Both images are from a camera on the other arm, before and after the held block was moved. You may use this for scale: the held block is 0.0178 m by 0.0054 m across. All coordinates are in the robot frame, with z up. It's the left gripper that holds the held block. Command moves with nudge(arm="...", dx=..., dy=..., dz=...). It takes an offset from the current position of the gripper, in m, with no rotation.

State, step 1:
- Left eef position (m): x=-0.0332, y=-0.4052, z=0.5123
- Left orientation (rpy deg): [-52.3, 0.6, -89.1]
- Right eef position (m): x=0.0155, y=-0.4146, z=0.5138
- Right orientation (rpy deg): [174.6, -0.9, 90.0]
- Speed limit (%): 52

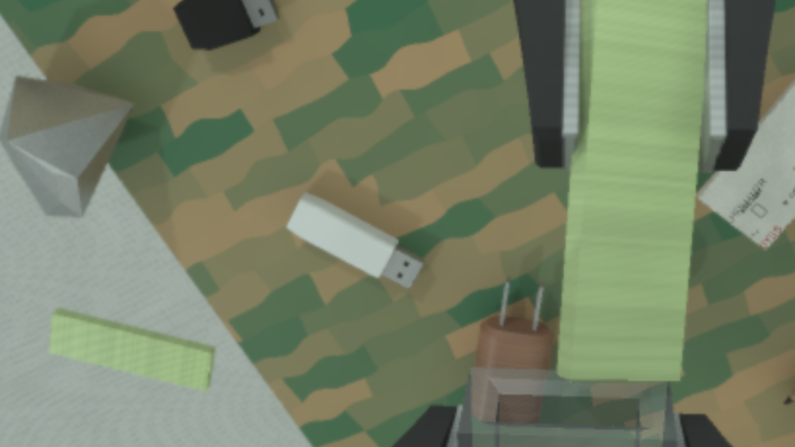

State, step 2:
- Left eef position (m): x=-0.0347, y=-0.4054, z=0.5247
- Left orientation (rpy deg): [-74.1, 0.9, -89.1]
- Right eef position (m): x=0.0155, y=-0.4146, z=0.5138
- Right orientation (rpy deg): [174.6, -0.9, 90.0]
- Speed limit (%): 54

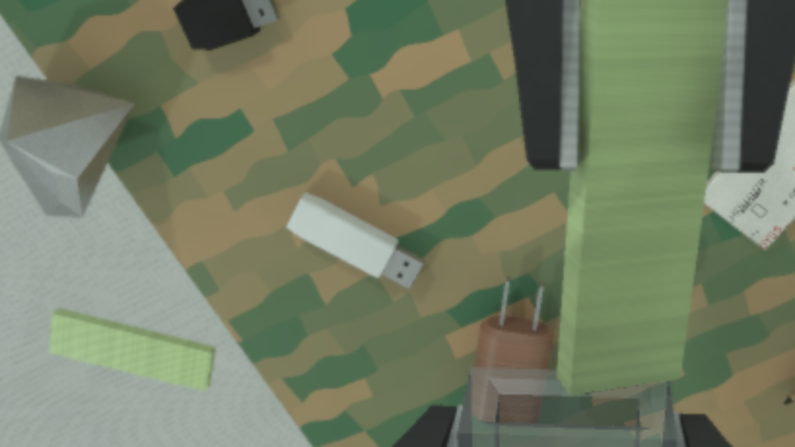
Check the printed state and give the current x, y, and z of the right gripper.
x=0.0155, y=-0.4146, z=0.5138
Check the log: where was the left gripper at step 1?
x=-0.0332, y=-0.4052, z=0.5123
